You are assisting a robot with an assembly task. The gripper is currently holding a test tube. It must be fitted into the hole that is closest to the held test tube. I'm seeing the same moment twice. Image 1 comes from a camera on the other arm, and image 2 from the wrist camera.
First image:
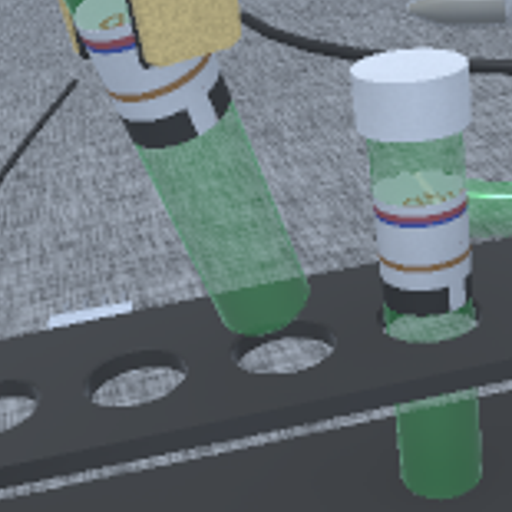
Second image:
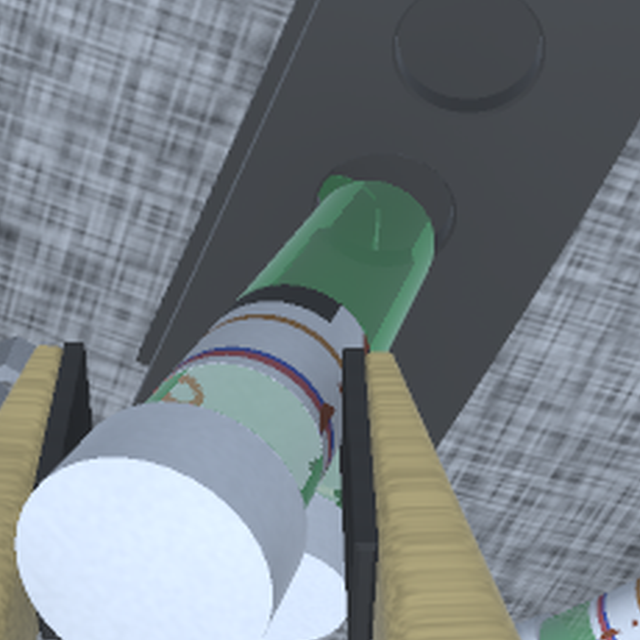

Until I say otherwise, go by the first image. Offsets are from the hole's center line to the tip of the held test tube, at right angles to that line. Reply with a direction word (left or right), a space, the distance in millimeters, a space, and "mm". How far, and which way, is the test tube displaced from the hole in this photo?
left 1.7 mm
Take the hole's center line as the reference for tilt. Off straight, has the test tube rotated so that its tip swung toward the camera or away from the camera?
Away from the camera
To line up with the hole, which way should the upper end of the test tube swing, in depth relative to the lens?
Away from the lens
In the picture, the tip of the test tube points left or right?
right
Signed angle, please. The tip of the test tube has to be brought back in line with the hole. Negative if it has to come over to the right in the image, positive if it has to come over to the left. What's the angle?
11°
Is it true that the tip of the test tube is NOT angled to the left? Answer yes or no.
yes
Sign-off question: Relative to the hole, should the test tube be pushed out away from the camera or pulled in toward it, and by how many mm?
Out away from the camera, 1.8 mm
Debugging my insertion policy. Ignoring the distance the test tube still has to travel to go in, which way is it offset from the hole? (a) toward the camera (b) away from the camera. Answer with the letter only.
a
